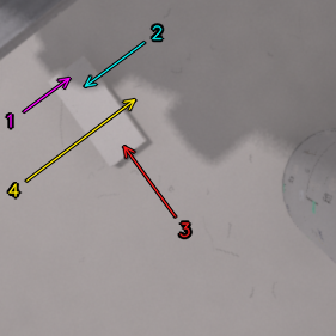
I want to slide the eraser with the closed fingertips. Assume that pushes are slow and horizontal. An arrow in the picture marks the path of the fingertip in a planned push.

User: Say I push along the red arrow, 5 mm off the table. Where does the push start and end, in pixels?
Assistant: From (175, 216) to (124, 147)

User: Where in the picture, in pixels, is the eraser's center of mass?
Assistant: (98, 111)

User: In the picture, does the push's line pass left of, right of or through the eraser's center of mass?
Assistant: Through it

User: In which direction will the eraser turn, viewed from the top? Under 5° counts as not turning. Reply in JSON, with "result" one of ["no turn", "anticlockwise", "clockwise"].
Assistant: {"result": "no turn"}
